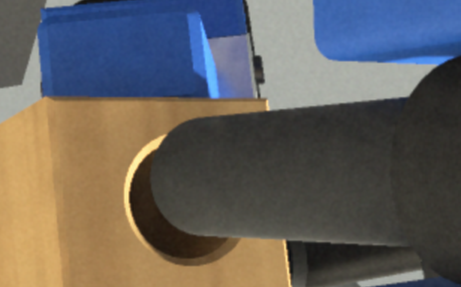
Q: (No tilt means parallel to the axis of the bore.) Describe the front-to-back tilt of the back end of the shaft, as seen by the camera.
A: Leaning toward the camera
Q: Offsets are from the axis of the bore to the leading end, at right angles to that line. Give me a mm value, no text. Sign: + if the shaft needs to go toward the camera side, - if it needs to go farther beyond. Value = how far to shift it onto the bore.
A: 0.9
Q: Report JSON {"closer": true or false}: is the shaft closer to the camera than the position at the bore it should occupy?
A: {"closer": false}
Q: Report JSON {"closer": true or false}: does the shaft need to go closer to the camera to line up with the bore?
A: {"closer": true}
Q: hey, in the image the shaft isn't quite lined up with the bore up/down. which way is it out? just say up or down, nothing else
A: up
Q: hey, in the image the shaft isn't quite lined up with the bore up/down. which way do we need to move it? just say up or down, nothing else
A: down
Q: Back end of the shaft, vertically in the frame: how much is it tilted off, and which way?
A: 9.5°, down
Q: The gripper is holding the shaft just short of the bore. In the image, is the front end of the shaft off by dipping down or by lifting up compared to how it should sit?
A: up
